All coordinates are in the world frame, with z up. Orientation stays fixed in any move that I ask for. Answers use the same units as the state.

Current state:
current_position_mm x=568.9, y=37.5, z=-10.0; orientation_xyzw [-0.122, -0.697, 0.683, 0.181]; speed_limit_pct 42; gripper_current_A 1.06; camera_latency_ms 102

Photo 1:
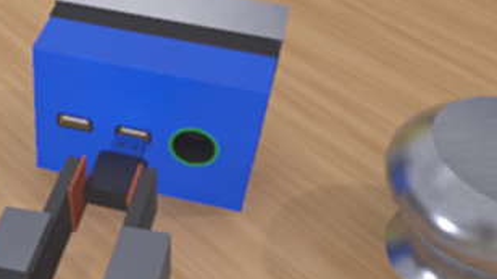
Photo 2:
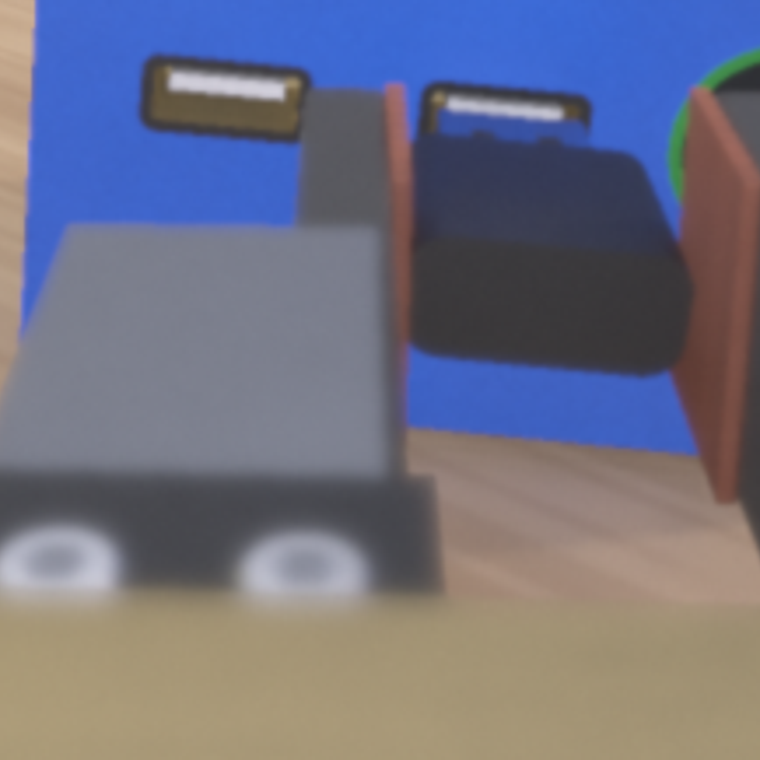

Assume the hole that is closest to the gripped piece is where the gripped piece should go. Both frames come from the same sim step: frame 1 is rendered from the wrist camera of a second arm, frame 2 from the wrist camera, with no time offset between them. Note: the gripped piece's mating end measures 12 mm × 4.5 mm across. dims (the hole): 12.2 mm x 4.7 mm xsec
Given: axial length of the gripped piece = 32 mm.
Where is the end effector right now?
x=568.9, y=37.5, z=-10.0
